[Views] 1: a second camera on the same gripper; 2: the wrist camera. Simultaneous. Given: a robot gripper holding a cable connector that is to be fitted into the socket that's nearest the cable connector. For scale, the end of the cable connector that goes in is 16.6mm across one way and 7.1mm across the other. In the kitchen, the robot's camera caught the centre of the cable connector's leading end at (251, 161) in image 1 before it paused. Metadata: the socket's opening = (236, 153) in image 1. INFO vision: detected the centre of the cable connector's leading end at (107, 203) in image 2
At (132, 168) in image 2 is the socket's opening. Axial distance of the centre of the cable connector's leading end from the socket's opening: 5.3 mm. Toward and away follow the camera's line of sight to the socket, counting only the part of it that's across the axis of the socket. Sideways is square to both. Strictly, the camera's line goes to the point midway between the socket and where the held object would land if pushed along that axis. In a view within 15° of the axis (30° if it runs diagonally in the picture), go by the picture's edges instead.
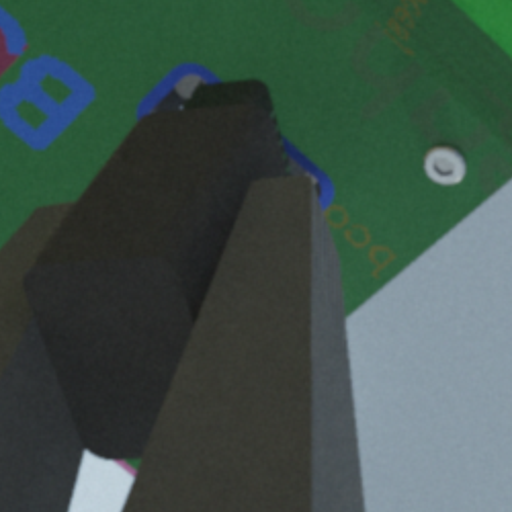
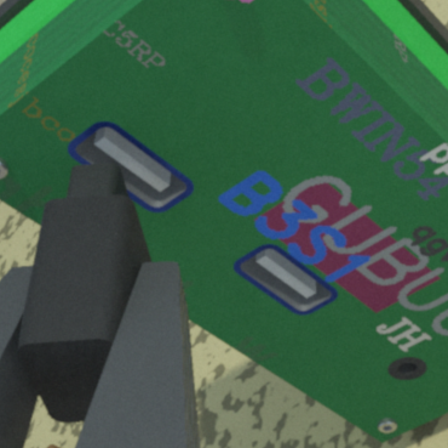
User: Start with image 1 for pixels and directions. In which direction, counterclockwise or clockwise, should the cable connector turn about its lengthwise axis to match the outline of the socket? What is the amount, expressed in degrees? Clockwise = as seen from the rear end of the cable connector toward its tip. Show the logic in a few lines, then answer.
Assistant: Across its tip, its midline runs from (215, 164) to (288, 158)
Matched to the socket, that would run from (227, 183) to (276, 138)
So it's rolled about 36° clockwise
Answer: 36° counterclockwise
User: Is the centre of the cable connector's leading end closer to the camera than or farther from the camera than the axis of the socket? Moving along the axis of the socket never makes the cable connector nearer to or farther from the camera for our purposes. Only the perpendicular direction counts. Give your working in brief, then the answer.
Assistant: Image 1: tip at (251, 161), socket at (236, 153)
Image 2: tip at (107, 203), socket at (132, 168)
Let g be the gap along the axis, d the offset away from image 1's camera, and s the offset to the right in image 1
s ≈ 1.6 mm
In image 1 it looks -0.2 mm out along the axis: 0.55 g + 0.84 d - 0.01 s = -0.2
In image 2 it looks 5.6 mm out along the axis: 0.7 g - 0.65 d - 0.3 s = 5.6
Solving: g = 5.3 mm, d = -3.7 mm
Answer: closer
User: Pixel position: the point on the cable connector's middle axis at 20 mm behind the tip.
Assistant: (182, 274)
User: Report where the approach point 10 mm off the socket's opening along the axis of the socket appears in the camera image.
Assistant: (203, 204)
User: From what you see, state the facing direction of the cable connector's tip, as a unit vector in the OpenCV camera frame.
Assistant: [0.10, -0.50, 0.86]
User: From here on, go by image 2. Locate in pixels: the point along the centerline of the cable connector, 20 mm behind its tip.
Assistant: (92, 306)
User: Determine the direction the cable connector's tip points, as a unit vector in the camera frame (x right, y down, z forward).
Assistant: [-0.05, -0.77, 0.64]
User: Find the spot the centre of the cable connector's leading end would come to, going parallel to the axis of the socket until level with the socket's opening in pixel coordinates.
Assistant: (111, 178)
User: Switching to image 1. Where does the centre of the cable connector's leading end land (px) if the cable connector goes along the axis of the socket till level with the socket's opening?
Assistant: (267, 134)
